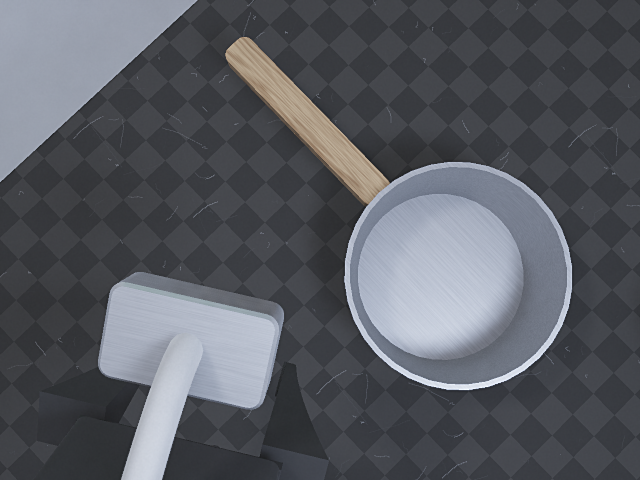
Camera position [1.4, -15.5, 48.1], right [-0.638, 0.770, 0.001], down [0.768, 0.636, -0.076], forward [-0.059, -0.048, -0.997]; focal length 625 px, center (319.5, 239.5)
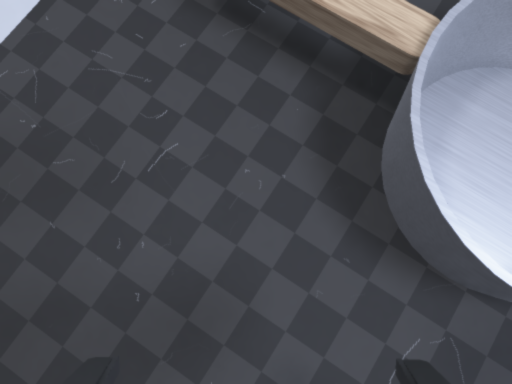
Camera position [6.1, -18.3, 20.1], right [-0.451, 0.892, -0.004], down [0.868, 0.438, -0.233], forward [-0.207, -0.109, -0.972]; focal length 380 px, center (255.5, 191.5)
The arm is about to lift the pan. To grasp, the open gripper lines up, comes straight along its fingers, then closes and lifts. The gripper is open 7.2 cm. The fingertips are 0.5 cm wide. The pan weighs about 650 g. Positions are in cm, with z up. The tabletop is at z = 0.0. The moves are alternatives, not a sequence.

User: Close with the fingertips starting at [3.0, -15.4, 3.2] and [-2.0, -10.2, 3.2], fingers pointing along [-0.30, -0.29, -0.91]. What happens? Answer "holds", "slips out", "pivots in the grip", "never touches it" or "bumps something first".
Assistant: pivots in the grip

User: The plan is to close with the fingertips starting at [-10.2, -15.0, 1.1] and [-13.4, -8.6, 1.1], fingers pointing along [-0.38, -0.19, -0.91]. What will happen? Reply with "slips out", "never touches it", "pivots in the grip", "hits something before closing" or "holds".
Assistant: hits something before closing

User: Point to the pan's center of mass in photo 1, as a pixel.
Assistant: [437, 266]
